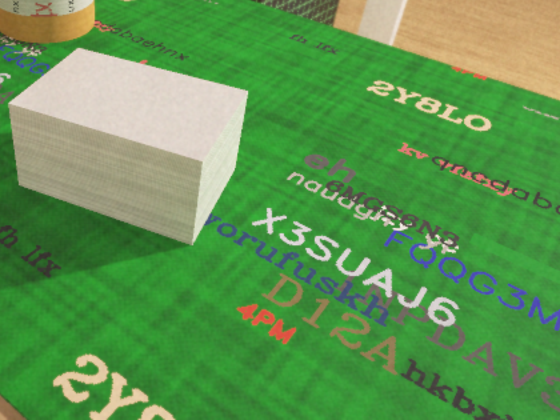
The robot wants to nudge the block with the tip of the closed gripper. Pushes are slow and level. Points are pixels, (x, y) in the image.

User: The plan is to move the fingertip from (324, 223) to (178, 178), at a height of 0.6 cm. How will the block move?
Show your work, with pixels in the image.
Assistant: In the image, it goes mostly left.
The center of mass is at (130, 139). Projected to the push's height, it's at (130, 164).
The push's line passes through the center of mass.
Pushing left, through the center of mass, slides it with almost no turn.
Answer: It slides along with almost no turn.
